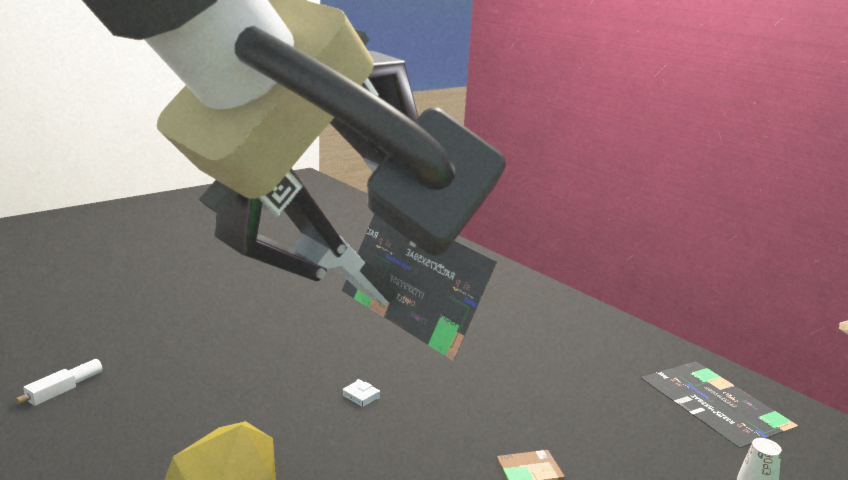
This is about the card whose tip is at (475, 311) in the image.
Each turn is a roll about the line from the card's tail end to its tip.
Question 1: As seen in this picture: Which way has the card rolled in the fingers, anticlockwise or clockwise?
anticlockwise
